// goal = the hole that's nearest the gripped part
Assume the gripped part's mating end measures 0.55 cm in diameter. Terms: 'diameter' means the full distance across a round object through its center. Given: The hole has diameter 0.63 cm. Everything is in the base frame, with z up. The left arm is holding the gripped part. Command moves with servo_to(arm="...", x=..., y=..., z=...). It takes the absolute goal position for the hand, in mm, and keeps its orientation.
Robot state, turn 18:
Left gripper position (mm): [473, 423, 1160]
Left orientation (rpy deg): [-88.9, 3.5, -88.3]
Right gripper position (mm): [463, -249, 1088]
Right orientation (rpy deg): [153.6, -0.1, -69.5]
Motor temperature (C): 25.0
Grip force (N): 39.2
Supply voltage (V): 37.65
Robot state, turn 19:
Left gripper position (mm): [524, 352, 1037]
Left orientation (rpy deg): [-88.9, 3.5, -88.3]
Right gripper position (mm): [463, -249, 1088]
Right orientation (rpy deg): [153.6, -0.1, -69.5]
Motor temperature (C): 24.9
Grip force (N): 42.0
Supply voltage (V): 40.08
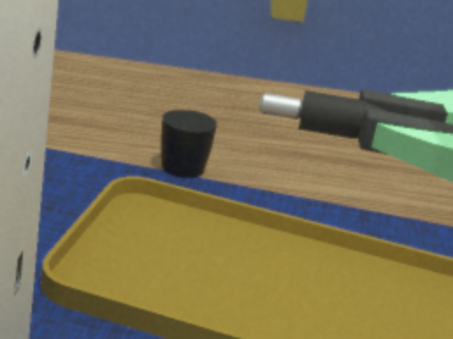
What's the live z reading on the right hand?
1088 mm
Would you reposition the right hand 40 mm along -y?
servo_to(arm="right", x=463, y=-289, z=1088)
